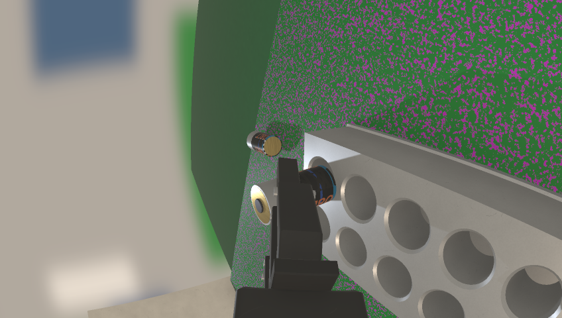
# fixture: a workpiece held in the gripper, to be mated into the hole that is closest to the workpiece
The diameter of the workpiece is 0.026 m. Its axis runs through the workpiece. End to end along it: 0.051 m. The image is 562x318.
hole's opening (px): (320, 178)
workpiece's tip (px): (324, 183)
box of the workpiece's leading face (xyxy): [312, 164, 336, 200]
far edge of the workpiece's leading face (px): (314, 185)
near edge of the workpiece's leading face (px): (335, 180)
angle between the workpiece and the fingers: 59°
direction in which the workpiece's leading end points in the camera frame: [0.85, -0.23, 0.48]
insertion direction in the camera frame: [0.87, -0.17, 0.47]
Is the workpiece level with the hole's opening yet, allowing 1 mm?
yes
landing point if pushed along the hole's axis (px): (325, 182)
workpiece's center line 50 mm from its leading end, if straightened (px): (258, 200)
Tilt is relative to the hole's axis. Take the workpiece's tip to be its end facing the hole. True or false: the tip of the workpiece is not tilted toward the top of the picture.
False
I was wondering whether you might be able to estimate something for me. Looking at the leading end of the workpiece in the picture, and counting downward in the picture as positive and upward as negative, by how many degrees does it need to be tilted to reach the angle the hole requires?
+4°
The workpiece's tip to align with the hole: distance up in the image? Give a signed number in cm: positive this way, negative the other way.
0.4
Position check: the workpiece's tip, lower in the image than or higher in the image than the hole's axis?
lower
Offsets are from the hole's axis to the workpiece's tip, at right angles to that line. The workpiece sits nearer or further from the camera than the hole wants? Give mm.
Nearer, 4 mm.
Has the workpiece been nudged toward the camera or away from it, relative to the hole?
Toward it
